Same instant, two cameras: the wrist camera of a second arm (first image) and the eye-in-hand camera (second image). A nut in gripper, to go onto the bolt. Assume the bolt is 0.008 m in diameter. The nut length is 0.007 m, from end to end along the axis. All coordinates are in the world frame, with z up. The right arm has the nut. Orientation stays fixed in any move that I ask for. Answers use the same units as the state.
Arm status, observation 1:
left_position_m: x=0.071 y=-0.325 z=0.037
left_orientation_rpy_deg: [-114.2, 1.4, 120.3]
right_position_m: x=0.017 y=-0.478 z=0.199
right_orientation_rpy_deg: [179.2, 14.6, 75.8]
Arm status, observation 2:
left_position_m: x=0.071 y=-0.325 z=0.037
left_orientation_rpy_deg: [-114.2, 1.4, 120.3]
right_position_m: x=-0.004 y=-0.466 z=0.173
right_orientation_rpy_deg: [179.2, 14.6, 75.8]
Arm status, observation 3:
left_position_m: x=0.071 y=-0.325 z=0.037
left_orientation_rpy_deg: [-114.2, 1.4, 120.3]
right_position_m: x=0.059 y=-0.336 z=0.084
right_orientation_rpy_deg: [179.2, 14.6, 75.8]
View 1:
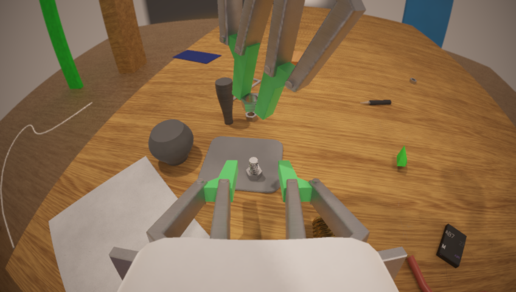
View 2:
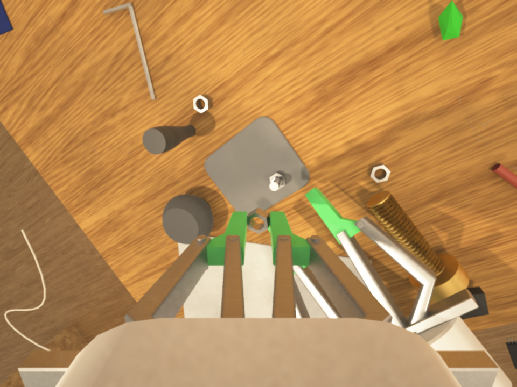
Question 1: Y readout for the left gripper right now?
-0.325 m

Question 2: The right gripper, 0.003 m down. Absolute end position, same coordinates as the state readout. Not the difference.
x=0.059 y=-0.336 z=0.081
